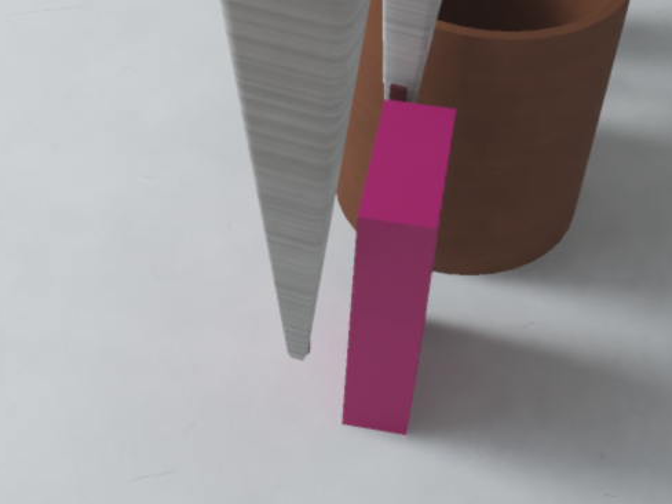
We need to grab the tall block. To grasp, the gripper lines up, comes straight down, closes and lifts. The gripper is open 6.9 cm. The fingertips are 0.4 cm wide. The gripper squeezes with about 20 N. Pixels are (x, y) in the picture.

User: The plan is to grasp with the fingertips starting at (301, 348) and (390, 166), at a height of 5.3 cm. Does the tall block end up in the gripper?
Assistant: No.
